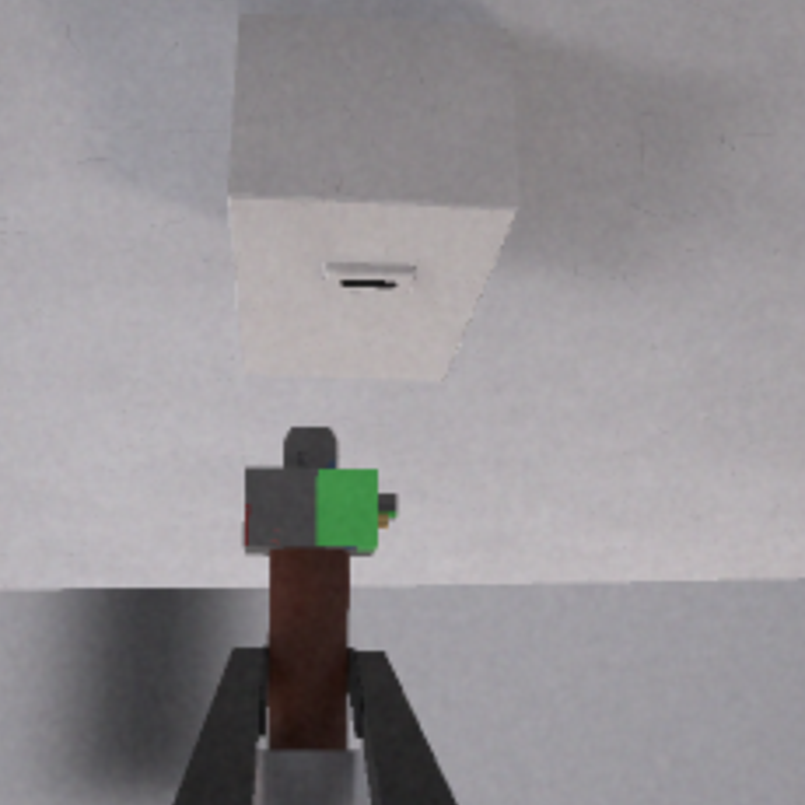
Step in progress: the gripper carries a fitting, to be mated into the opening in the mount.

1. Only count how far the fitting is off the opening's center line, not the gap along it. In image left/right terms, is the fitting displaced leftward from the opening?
Yes
